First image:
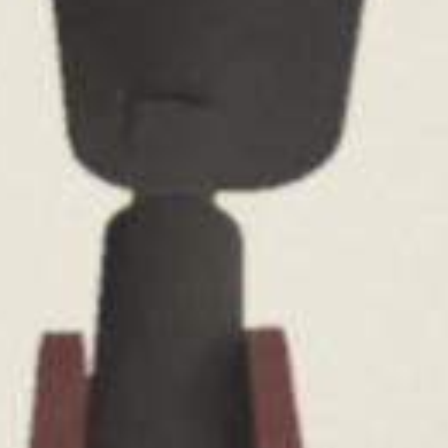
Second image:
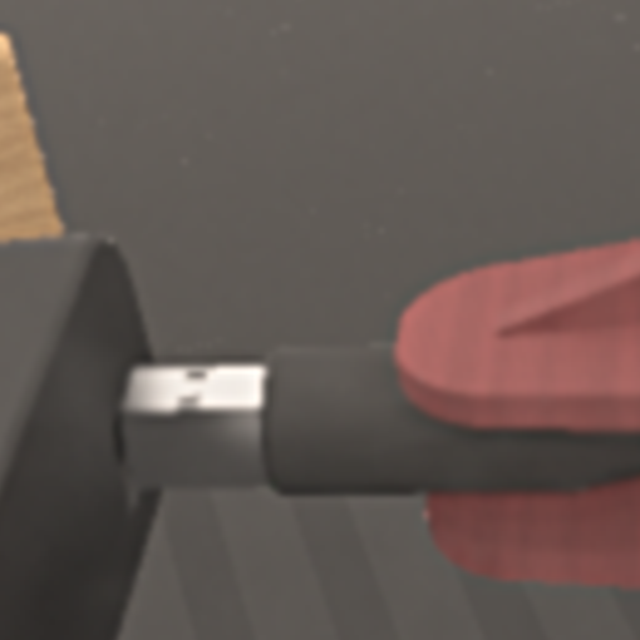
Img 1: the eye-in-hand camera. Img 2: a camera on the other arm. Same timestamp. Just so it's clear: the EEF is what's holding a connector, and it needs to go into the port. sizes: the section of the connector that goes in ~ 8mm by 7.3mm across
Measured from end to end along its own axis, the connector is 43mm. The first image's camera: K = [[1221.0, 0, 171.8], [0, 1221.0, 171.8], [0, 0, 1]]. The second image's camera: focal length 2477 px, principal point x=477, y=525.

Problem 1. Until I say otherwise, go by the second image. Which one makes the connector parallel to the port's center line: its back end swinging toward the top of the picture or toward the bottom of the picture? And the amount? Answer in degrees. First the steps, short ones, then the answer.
Tip at x=132, y=425
20 mm back along its center line: x=368, y=421
If it were straight, that would be at x=366, y=409
The difference has a component of 11.2 px toward the bottom of the picture
At about 12.18 px/mm, that's 11.2 / 12.18 = 0.9 mm
Its back end leans asin(0.9 / 20) = 3° that way, so its tip points toward the top of the picture
Answer: 3° up

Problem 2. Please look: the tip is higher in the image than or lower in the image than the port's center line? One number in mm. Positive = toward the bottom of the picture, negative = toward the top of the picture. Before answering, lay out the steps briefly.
Tip at x=132, y=425, port at x=131, y=443
Gap along the axis ≈ 0.4 mm
Pushed straight in, it lands at x=128, y=425
Its miss has a component of 18.0 px toward the top of the picture
Scale that way ≈ 12.0 px/mm
Offset = 18.0 / 12.0 = 1.5 mm
Answer: -1.5

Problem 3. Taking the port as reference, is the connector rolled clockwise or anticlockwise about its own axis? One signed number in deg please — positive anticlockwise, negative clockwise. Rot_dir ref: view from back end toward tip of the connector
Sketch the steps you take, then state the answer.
Across its tip, its midline runs from x=125, y=389 to x=140, y=460
Matched to the port, that would run from x=125, y=389 to x=140, y=460
So it's rolled about 0°
Answer: 0

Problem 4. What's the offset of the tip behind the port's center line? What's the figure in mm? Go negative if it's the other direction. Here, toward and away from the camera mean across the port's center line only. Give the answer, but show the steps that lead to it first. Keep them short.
The second image: tip at x=132, y=425, port at x=131, y=443
The first image: tip at x=177, y=128, port at x=162, y=122
Let g be the gap along the axis, d the offset away from the second image's camera, and s the offset downward in the second image
s ≈ -1.5 mm
In the second image it looks 0.2 mm out along the axis: 0.96 g + 0.29 d = 0.2
In the first image it looks 1.5 mm across the axis (right is positive): -0.58 d - 0.82 s = 1.5
Solving: g = 0.3 mm, d = -0.5 mm
Answer: -0.5
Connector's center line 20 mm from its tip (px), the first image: x=170, y=310
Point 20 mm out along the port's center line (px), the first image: x=166, y=303
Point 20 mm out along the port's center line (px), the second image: x=363, y=428
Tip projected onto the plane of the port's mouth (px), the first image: x=177, y=125
